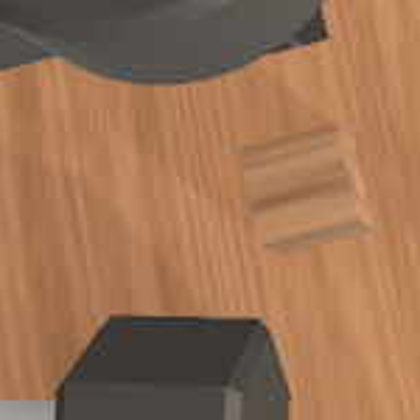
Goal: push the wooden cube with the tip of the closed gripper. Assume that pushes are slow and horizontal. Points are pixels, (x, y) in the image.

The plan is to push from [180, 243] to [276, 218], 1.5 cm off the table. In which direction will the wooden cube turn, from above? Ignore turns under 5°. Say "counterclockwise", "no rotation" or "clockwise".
counterclockwise

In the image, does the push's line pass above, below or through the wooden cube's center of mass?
Below it

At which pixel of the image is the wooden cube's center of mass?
[308, 190]

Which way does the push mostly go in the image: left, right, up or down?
right
